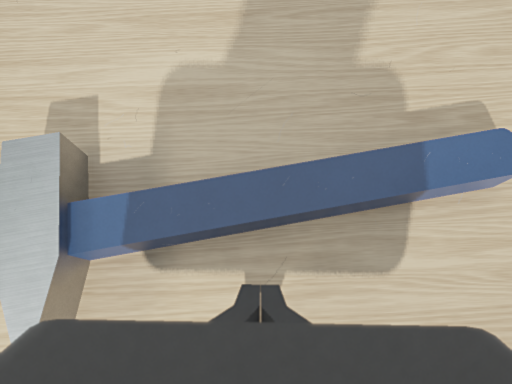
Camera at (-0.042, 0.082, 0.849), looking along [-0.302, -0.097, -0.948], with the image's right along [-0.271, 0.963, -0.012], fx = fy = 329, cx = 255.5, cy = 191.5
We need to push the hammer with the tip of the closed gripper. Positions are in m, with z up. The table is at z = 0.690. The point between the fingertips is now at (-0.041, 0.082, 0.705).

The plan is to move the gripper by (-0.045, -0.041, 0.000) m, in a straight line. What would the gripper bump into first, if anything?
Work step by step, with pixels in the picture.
Path of the gripper's tip: (260, 304) to (202, 182)
Height above the table: 0.015 m to 0.015 m
After 0.027 m, a finger hits the hammer at (215, 228).
Answer: The hammer
